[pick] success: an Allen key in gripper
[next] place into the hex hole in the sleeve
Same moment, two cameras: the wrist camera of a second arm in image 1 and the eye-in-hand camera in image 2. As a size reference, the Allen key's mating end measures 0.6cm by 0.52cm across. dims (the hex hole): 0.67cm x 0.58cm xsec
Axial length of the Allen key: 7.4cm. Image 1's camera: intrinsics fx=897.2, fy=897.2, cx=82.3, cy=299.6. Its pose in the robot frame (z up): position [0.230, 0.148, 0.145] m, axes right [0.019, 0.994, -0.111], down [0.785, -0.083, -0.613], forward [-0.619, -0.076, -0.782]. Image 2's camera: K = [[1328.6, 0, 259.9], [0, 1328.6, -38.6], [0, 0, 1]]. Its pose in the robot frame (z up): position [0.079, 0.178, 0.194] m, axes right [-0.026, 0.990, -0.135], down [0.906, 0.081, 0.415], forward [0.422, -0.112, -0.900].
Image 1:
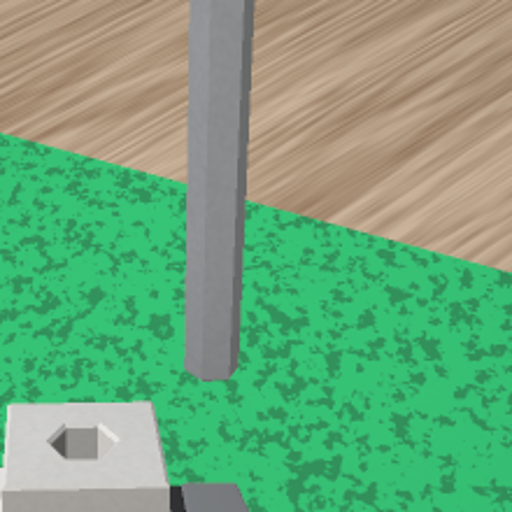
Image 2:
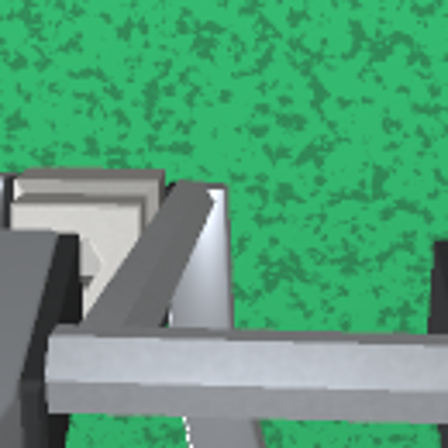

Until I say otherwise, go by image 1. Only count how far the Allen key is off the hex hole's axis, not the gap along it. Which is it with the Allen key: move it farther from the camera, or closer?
Move it closer to the camera, 10.4 mm.
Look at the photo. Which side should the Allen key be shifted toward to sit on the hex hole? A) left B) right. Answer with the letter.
A
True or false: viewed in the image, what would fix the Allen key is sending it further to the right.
False
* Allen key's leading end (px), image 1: (211, 370)
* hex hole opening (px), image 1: (83, 440)
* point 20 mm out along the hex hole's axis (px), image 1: (83, 262)
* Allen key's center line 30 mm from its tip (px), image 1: (219, 101)
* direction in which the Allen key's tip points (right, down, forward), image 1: [0.04, 0.90, 0.44]
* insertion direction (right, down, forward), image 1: [0.00, 0.90, 0.43]
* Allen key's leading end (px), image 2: (191, 201)
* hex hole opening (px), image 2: (74, 264)
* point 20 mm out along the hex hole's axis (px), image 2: (49, 302)
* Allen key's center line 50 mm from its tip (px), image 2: (137, 296)
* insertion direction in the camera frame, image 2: [0.00, 0.02, 1.00]
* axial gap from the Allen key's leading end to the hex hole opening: 3.0 mm
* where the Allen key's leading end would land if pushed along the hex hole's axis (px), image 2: (192, 197)
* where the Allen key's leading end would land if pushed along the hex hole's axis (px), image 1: (209, 393)
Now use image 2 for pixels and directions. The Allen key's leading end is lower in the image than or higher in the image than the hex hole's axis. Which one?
higher
